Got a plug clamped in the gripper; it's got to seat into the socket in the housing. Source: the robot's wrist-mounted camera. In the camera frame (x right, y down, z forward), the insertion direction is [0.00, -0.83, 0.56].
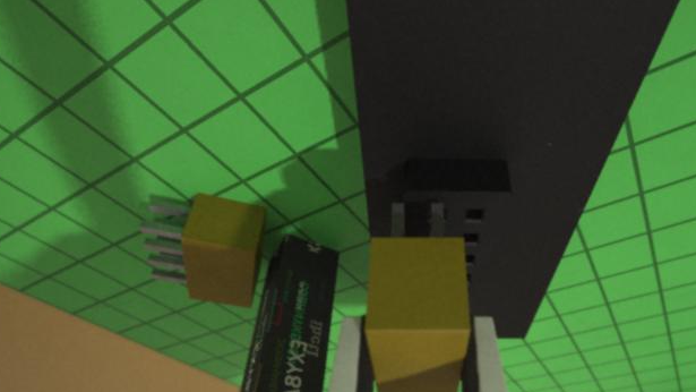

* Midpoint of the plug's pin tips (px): [417, 244]
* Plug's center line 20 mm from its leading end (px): [417, 320]
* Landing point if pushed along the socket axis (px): [417, 237]
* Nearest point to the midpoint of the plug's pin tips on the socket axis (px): [451, 256]
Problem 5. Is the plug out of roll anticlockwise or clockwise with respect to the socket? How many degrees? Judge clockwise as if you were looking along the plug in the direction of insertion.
Anticlockwise, 1.1°
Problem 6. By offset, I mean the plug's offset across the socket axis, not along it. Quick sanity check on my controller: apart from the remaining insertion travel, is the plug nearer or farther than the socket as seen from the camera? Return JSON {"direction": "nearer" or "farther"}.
{"direction": "nearer"}
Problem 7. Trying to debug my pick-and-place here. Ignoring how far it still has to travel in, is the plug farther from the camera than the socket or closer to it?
Closer
